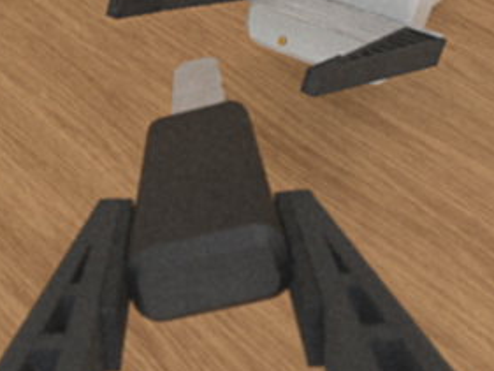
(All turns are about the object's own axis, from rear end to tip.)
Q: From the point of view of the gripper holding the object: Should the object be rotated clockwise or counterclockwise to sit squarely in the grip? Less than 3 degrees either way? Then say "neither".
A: clockwise
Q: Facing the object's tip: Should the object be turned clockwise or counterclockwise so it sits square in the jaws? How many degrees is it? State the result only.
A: counterclockwise, 12 degrees
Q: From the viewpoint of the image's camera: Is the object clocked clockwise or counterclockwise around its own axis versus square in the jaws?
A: counterclockwise
